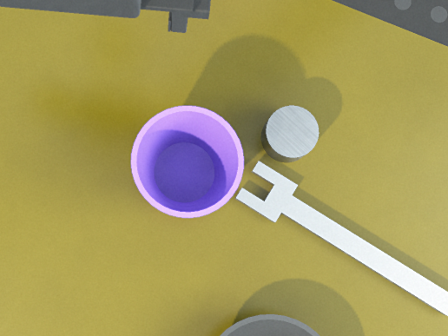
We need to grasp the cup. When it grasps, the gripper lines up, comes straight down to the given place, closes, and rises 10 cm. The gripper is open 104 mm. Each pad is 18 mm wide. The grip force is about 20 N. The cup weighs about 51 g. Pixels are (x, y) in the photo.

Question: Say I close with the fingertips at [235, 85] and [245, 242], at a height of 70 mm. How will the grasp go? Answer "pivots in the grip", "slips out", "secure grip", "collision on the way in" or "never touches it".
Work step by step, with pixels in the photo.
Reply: Way in: clear.
The fingers overlap it by 4 mm from their tips.
They meet a corner or a slope.
That's too steep for friction to hold.
Answer: slips out
